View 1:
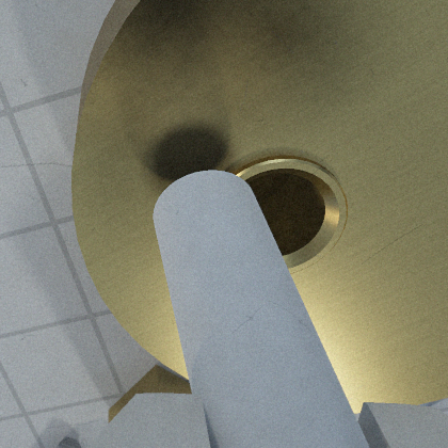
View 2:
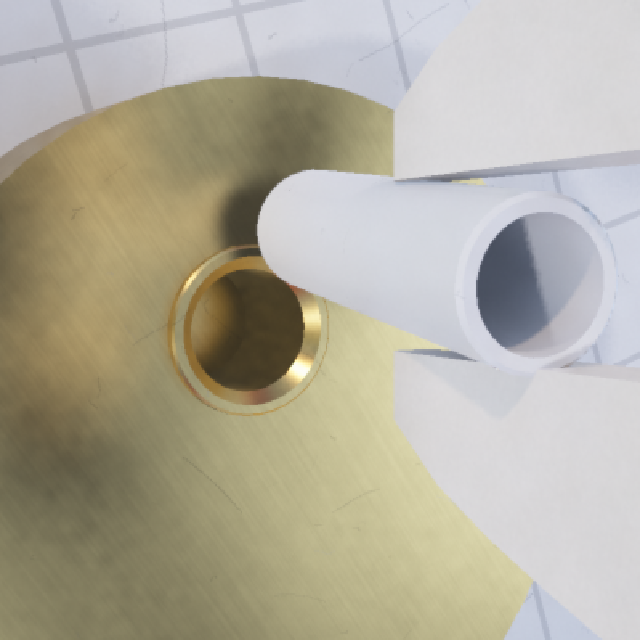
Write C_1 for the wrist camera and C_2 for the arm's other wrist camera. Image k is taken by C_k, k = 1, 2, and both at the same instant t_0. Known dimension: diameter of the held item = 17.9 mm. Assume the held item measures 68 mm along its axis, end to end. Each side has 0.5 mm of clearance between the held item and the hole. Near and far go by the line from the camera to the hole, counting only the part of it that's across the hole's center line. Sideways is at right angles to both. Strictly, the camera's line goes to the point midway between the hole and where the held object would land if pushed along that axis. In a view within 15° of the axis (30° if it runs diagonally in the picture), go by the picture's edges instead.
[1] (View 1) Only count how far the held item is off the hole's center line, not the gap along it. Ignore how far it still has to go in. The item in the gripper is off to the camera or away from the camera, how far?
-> To the camera, 12.2 mm.
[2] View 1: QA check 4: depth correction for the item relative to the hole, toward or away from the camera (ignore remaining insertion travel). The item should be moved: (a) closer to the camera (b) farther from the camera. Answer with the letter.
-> b
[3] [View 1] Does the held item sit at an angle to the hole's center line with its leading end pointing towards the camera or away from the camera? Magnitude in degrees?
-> Towards, 10°
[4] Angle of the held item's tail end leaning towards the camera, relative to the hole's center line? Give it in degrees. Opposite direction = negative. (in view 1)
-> -10
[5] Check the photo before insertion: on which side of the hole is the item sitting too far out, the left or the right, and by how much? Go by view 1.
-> The left, 11.5 mm
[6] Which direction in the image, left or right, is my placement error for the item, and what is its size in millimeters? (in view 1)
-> Left, 11.5 mm
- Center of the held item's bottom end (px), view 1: (203, 211)
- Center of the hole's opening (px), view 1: (277, 222)
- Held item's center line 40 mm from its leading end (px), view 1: (273, 418)
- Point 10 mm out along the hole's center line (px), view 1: (291, 251)
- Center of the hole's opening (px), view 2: (254, 330)
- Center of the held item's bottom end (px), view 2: (315, 229)
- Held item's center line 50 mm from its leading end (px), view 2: (460, 265)
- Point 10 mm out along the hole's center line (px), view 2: (283, 335)
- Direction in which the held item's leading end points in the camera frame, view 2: [-0.42, -0.11, 0.90]
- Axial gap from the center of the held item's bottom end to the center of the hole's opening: 7.6 mm
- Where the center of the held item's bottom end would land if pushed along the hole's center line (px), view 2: (292, 230)
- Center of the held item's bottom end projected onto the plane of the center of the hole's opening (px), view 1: (198, 191)
